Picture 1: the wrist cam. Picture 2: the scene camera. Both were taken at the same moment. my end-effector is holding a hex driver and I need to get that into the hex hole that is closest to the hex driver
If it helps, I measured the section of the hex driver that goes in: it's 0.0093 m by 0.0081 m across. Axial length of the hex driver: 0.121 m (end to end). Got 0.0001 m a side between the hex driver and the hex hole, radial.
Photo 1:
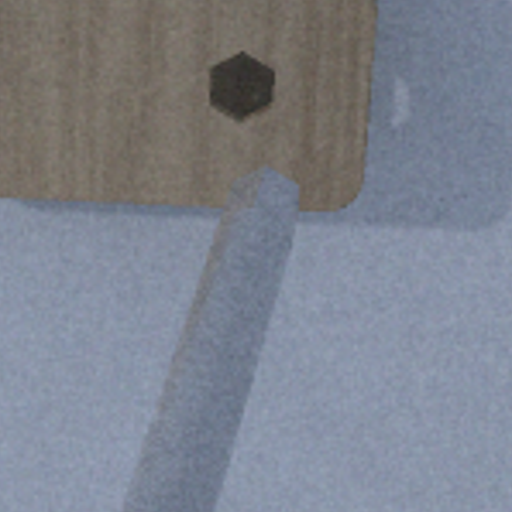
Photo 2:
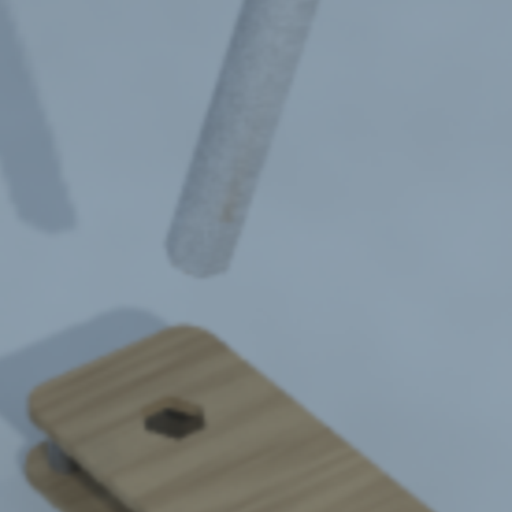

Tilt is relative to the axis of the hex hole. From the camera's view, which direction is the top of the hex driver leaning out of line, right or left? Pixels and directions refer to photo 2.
Right

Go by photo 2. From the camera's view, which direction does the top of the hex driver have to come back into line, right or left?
Left

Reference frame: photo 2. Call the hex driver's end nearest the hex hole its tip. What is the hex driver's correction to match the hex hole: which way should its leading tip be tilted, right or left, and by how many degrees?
Right, 12 degrees

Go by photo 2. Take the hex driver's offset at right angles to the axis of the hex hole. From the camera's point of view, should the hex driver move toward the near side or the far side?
Toward the near side.

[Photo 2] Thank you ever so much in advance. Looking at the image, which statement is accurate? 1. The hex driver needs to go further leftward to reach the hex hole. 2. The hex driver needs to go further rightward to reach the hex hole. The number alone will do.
1

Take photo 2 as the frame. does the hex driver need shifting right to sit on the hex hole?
no

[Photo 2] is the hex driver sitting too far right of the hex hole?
yes

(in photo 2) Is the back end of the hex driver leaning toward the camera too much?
No
